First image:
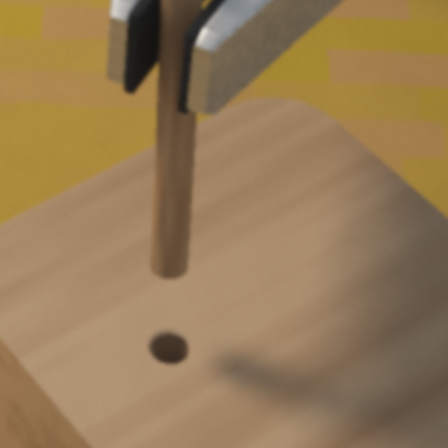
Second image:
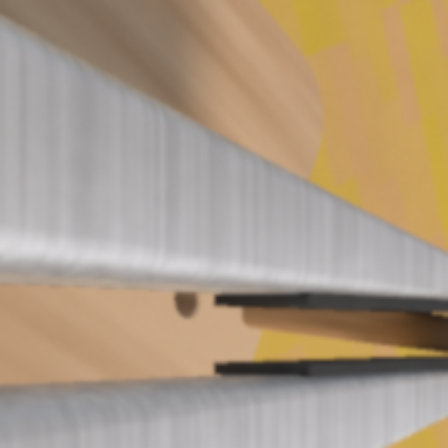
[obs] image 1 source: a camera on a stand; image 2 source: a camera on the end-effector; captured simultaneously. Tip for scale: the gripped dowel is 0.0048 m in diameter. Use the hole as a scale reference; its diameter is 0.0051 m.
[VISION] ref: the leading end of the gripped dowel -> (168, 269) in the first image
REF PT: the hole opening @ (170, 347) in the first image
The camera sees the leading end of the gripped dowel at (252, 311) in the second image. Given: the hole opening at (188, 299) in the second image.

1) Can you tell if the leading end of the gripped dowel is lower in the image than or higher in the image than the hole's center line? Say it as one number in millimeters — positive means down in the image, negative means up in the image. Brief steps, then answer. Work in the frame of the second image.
Tip at (252, 311), hole at (188, 299)
Gap along the axis ≈ 12.4 mm
Pushed straight in, it lands at (178, 311)
Its miss has a component of 12.7 px down in the image
Scale that way ≈ 6.97 px/mm
Offset = 12.7 / 6.97 = 1.8 mm
Answer: 1.8

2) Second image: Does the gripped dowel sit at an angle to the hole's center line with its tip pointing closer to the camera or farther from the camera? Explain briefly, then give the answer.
If it were straight, the gripped dowel would be seen about 54° from end-on
It's seen about 44° from end-on
Its back end leans 54 - 44 = 10° closer to the camera, so its tip points farther from the camera
Answer: farther

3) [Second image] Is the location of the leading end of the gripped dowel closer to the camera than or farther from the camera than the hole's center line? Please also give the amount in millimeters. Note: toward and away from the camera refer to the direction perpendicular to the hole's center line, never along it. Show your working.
The second image: tip at (252, 311), hole at (188, 299)
The first image: tip at (168, 269), hole at (170, 347)
Let g be the gap along the axis, d the offset away from the second image's camera, and s the offset downward in the second image
s ≈ 1.8 mm
In the second image it looks 8.3 mm out along the axis: 0.78 g + 0.62 d = 8.3
In the first image it looks 9.6 mm out along the axis: 0.61 g - 0.74 d + 0.27 s = 9.6
Solving: g = 12.3 mm, d = -2.1 mm
Answer: 2.1 mm closer
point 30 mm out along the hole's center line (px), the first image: (182, 190)
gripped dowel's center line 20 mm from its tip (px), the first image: (175, 138)
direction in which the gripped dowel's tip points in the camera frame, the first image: [0.02, 0.83, 0.55]
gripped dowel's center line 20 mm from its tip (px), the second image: (362, 324)
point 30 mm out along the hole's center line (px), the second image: (372, 297)
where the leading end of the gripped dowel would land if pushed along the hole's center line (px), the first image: (164, 330)

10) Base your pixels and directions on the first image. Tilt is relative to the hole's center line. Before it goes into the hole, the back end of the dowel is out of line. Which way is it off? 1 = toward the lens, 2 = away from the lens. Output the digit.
2

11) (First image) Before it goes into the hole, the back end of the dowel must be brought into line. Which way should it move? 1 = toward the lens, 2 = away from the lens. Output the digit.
1

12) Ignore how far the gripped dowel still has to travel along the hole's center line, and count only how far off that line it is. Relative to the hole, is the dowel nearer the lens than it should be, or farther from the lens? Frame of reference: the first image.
Farther

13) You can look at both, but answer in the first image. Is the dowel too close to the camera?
No.

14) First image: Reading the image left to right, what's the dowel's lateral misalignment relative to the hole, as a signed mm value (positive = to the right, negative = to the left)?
-1.0 mm

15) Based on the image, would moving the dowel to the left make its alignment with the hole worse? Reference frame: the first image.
Yes
